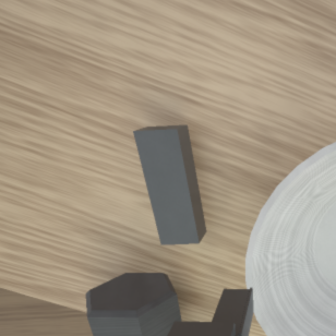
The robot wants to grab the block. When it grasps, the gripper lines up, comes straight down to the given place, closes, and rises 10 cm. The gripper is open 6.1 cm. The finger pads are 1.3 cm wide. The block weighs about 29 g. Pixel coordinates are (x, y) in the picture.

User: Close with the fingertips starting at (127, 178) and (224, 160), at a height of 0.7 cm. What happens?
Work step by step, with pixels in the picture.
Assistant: Way in: clear.
The fingers overlap it by 1.2 cm from their tips.
Width at the pads: 2.5 cm
Once gripped, the pads press on it about 5° from head-on.
Weight: about 29 g
Center of mass: (173, 186), 0.9 cm horizontally from the middle of where it's gripped
The pads can hold that.
Answer: It's held firmly, and lifts cleanly.
